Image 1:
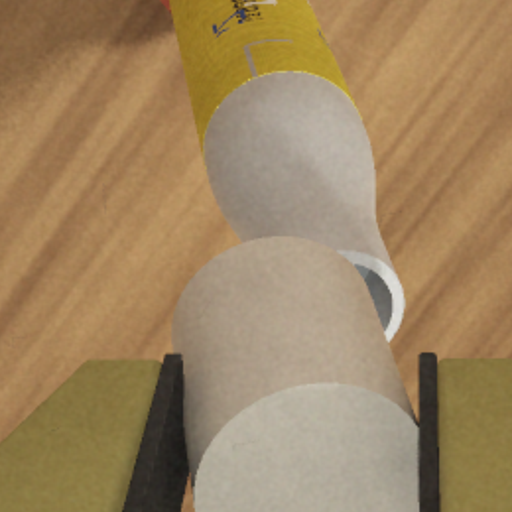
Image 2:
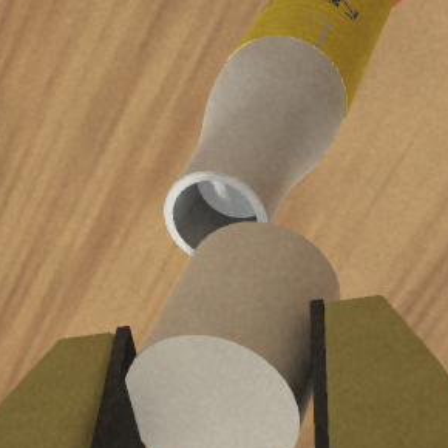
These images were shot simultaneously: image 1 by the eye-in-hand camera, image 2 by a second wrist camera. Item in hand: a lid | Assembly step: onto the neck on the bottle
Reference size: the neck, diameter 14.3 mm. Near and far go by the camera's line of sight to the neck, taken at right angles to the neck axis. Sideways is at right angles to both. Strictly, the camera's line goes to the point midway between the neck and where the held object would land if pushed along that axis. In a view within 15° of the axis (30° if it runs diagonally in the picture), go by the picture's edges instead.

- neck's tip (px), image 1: (338, 311)
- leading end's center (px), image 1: (273, 325)
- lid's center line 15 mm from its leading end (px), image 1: (295, 413)
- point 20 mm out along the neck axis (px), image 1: (375, 422)
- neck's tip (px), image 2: (214, 220)
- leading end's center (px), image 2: (263, 289)
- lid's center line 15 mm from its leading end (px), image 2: (233, 357)
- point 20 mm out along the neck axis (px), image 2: (170, 300)
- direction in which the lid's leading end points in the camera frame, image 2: [0.22, -0.49, 0.84]
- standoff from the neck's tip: 9.4 mm
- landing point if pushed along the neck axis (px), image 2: (279, 252)
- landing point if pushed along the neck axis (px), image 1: (260, 277)

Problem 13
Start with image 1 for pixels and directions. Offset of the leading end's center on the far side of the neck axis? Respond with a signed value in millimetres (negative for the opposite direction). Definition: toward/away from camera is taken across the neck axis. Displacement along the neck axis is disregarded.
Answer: -6.8

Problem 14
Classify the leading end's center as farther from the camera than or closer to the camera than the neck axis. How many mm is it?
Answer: 6.8 mm closer
